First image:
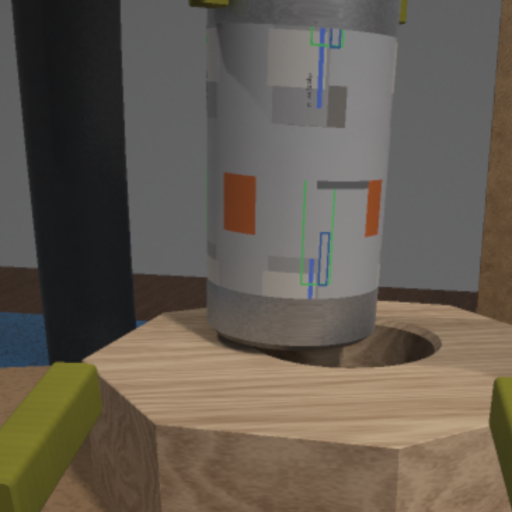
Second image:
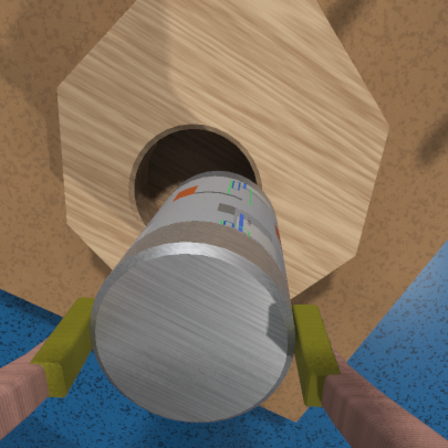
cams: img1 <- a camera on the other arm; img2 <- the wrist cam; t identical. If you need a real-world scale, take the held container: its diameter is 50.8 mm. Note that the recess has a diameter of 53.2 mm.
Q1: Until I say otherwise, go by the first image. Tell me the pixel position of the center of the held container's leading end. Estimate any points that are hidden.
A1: [291, 327]
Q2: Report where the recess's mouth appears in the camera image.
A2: [346, 338]
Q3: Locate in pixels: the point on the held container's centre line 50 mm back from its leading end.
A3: [298, 155]
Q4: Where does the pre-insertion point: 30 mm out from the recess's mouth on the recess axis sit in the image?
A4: [348, 237]
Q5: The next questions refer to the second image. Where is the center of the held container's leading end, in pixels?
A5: [219, 230]
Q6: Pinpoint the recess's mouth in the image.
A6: [195, 197]
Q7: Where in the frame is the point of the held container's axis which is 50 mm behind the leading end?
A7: [209, 271]
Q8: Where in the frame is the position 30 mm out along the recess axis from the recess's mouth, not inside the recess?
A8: [188, 217]
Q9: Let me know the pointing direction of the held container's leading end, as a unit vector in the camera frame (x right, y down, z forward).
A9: [0.06, -0.47, 0.88]
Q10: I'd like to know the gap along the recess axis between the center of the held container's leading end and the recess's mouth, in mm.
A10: 1.9 mm
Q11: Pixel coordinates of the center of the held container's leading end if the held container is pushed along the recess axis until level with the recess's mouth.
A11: [219, 229]
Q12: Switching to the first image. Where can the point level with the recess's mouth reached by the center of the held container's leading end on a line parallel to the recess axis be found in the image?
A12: [291, 333]
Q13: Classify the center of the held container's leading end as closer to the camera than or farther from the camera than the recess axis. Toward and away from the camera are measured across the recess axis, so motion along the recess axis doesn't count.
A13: farther
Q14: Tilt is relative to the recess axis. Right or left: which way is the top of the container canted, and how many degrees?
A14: Right, 2 degrees
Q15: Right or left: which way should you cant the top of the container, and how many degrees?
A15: Left, 2 degrees
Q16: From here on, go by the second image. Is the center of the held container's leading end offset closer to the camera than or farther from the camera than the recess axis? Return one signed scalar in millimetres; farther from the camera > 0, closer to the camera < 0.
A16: 11.2
